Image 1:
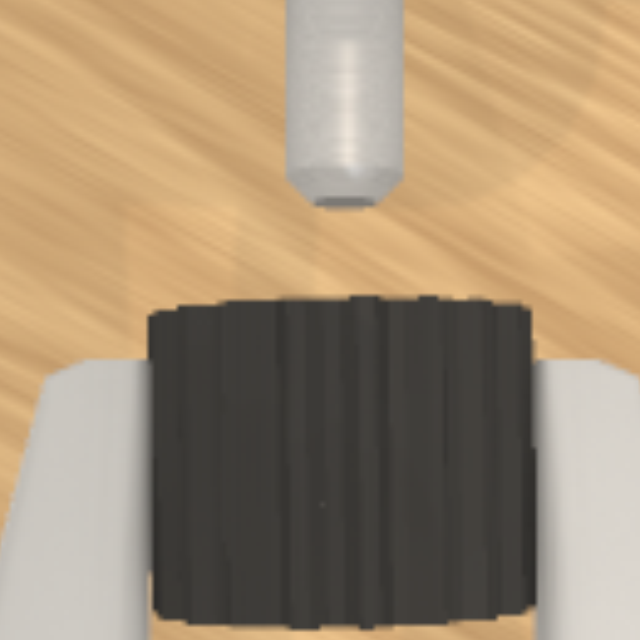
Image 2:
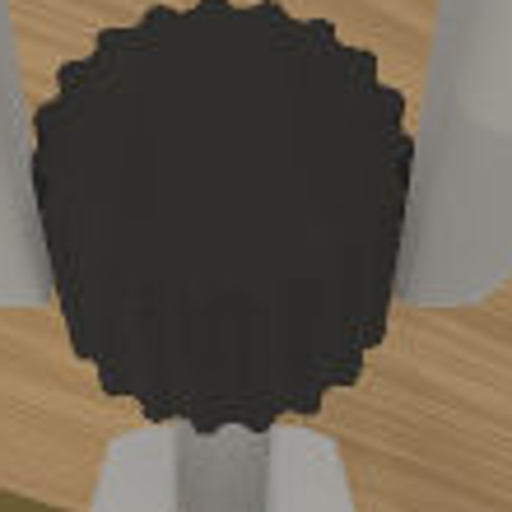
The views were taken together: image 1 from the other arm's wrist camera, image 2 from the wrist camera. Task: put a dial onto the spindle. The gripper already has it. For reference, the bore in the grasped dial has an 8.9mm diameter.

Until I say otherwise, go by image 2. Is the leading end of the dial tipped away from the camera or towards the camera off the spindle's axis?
Towards

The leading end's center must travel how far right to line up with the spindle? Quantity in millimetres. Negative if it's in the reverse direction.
-0.3

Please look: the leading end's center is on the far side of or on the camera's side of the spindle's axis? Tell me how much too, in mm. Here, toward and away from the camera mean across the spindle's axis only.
Far side, 3.8 mm

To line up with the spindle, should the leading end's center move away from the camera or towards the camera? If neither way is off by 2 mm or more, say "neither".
Towards

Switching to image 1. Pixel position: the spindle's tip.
(344, 203)

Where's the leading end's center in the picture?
(339, 314)

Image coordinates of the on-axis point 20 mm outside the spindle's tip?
(344, 481)

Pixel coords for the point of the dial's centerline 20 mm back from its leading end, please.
(344, 586)

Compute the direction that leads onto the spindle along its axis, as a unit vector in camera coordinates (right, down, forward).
[0.00, -0.99, 0.12]

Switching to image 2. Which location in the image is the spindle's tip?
(222, 364)

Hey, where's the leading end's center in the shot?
(225, 287)

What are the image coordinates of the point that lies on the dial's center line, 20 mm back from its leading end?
(221, 152)

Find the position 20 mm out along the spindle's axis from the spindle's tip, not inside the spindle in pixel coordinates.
(221, 256)

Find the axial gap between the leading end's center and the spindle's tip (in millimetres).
7.5 mm

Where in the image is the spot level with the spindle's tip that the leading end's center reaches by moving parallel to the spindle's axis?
(225, 326)

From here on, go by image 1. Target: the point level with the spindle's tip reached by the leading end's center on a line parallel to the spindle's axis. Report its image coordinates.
(339, 213)

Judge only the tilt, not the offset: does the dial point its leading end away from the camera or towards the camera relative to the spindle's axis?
Towards

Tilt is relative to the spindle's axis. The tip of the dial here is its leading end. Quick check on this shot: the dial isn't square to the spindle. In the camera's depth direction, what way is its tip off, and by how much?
Toward the camera, 3°

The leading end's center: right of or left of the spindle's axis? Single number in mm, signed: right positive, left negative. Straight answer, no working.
-0.3
